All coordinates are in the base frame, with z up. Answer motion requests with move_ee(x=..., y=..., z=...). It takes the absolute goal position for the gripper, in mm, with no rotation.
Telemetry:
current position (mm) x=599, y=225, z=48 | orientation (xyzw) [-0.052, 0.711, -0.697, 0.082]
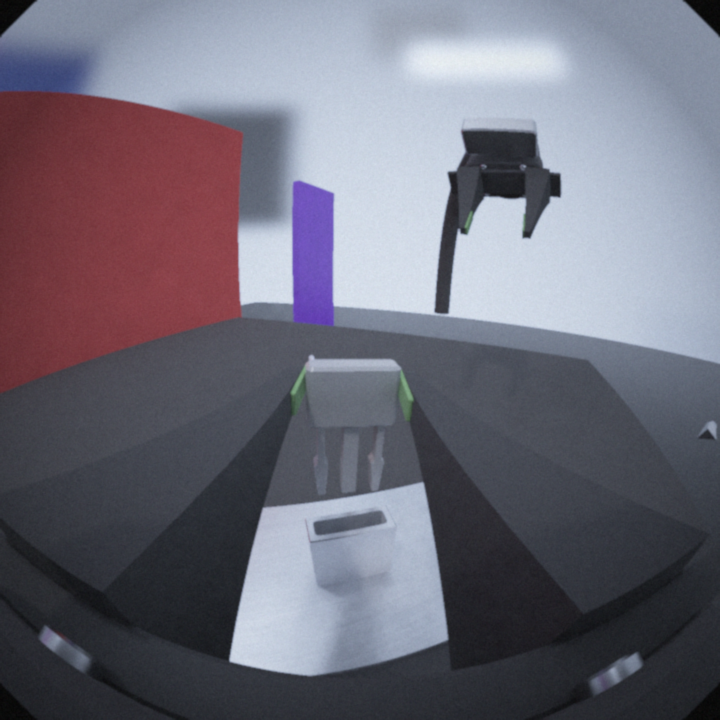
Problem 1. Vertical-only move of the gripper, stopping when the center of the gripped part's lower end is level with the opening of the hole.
move_ee(x=599, y=225, z=43)
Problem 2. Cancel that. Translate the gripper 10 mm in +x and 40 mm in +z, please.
move_ee(x=609, y=225, z=88)
